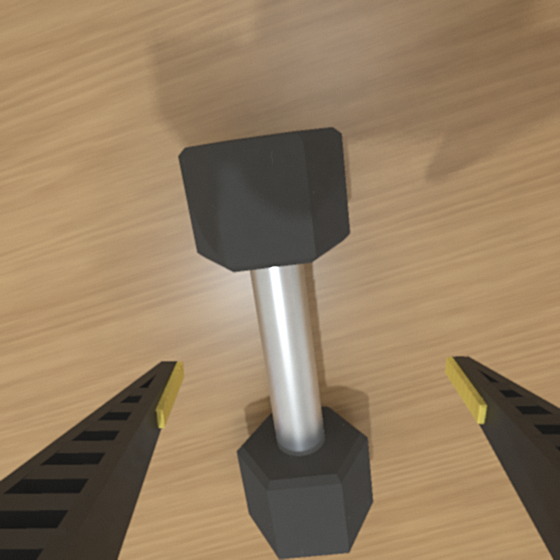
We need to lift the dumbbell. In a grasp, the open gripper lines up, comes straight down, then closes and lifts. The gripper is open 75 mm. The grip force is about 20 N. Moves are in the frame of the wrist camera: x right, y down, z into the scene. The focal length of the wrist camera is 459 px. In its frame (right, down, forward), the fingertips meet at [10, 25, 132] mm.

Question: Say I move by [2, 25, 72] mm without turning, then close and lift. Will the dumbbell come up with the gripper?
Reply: No.

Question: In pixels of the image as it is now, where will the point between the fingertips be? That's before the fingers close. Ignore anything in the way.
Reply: [305, 392]

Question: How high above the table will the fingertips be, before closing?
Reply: 46 mm

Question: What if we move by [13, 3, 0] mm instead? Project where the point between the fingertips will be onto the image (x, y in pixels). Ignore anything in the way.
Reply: [359, 376]

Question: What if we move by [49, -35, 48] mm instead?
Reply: [429, 253]

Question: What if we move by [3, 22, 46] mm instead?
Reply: [311, 401]

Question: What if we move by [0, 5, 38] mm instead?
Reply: [306, 360]

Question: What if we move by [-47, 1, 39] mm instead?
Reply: [179, 349]

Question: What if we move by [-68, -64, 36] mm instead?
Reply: [121, 171]

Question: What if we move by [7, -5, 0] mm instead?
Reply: [337, 350]

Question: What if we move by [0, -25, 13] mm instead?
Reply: [311, 280]
